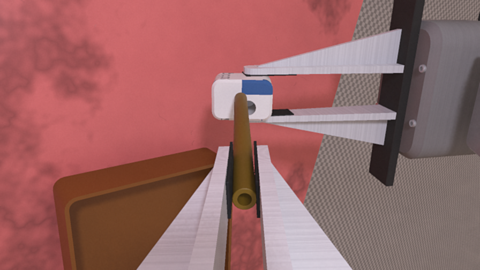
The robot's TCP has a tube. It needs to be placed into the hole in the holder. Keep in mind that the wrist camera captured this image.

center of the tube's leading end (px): (240, 98)
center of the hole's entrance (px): (248, 108)
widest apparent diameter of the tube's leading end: 13 px
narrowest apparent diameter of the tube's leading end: 12 px
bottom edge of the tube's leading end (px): (240, 104)
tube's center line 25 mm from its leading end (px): (241, 112)
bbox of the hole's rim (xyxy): [240, 100, 255, 115]
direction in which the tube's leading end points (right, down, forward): [-0.01, -0.36, 0.93]
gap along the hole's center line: 3 mm
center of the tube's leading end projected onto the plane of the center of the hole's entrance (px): (240, 97)

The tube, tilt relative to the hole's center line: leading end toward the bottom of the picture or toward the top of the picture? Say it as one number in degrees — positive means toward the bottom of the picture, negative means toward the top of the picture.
-1

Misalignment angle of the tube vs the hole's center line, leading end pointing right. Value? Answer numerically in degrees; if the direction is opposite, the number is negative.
-1

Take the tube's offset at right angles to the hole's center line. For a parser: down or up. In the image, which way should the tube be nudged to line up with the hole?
down
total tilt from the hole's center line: 2°
